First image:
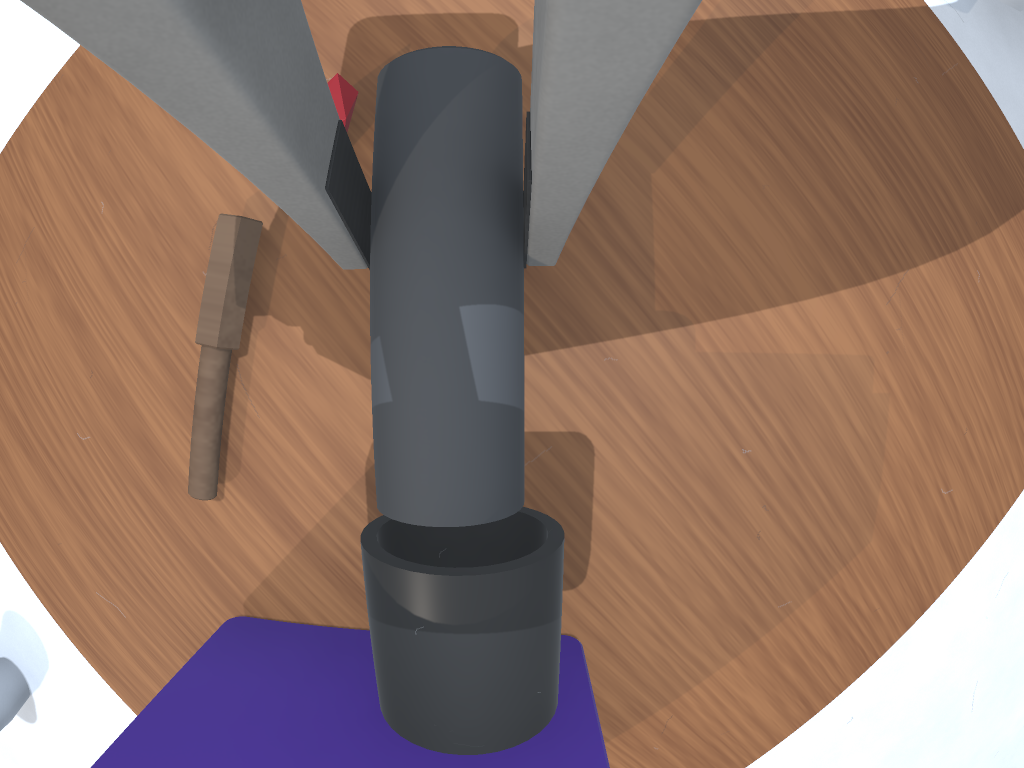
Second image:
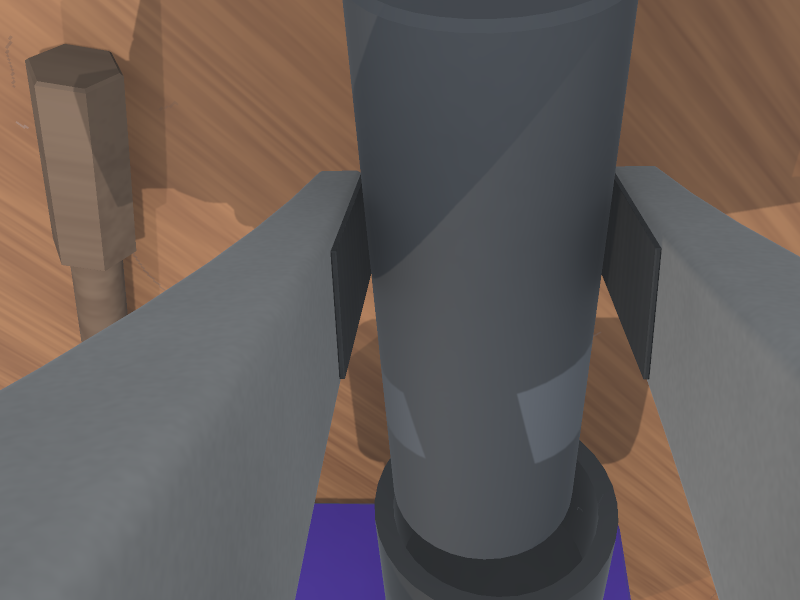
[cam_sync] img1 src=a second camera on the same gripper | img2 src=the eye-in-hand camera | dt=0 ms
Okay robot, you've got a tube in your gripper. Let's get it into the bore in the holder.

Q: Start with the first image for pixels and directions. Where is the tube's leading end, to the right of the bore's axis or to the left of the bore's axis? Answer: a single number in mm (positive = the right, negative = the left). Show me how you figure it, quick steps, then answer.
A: Leading end at (450, 501), bore at (462, 531)
Gap along the axis ≈ 7.1 mm
Pushed straight in, it lands at (451, 531)
Its miss has a component of 10.8 px to the left
Scale that way ≈ 4.53 px/mm
Offset = 10.8 / 4.53 = 2.4 mm
So: -2.4
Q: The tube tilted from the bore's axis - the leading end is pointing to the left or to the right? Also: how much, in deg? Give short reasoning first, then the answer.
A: Leading end at (450, 501)
50 mm back along its center line: (446, 267)
If it were straight, that would be at (447, 267)
The difference has a component of 0.5 px to the left
At about 4.8 px/mm, that's 0.5 / 4.8 = 0.1 mm
Its back end leans asin(0.1 / 50) = 0° that way
So: 0°
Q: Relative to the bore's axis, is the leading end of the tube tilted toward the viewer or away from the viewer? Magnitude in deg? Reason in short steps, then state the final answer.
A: Leading end at (450, 501)
50 mm back along its center line: (446, 267)
If it were straight, that would be at (447, 267)
The difference has a component of 0.2 px away from the viewer
At about 0.56 px/mm, that's 0.2 / 0.56 = 0.4 mm
Its back end leans asin(0.4 / 50) = 0° that way
So: 0°
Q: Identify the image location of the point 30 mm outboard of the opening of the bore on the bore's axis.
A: (459, 396)
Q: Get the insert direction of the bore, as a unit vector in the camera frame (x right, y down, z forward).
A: [0.00, 1.00, 0.10]
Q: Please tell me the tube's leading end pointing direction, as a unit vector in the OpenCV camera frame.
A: [0.00, 1.00, 0.09]
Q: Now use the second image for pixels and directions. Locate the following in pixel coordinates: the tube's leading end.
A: (482, 479)
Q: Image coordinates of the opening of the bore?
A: (494, 502)
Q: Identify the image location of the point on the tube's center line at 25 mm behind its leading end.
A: (483, 386)
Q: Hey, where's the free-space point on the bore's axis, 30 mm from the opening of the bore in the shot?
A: (498, 395)
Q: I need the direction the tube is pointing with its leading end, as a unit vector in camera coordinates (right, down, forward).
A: [0.06, 0.74, 0.67]
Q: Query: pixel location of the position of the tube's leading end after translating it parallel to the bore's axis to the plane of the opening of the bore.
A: (481, 502)
